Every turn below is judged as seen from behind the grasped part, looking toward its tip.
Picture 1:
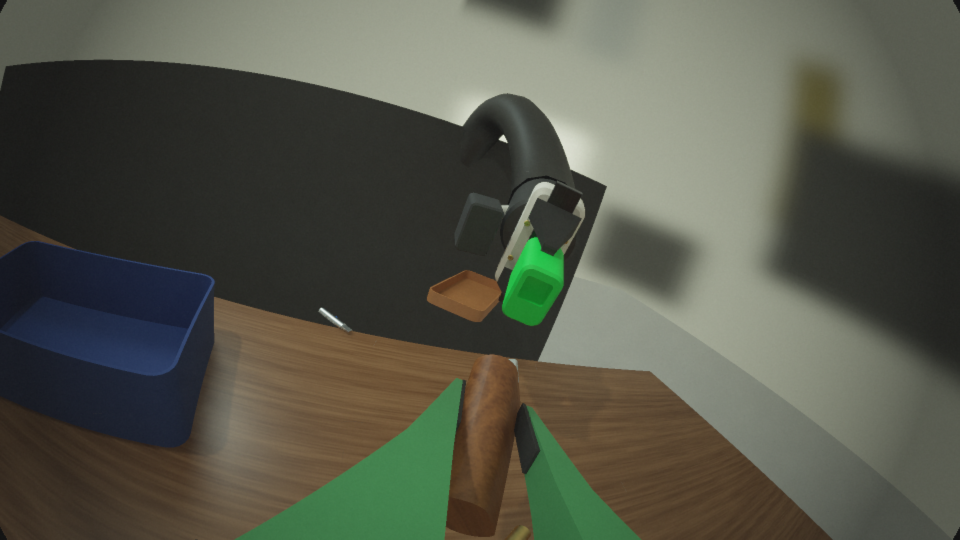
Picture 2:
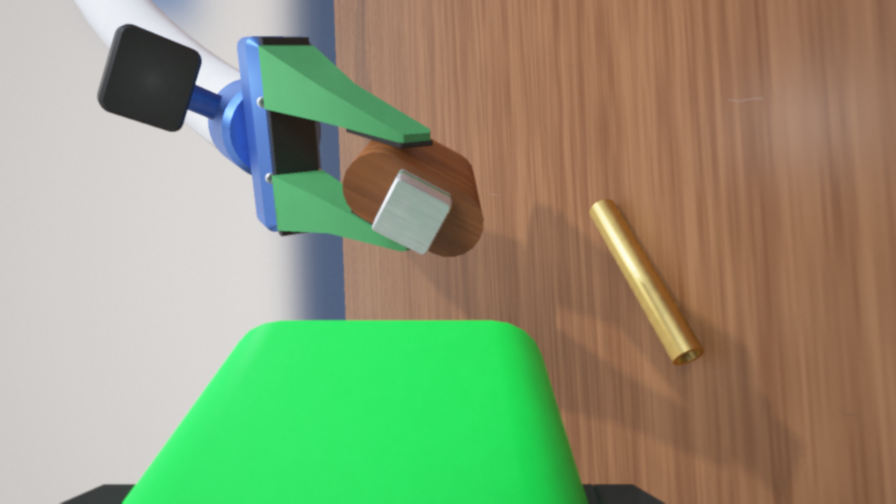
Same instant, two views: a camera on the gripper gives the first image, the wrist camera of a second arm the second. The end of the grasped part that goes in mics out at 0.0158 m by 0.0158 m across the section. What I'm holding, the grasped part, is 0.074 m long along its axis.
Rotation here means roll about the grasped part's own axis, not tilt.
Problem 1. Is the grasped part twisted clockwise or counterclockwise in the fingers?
Counterclockwise
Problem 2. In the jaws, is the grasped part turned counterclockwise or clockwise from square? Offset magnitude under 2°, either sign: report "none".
Counterclockwise
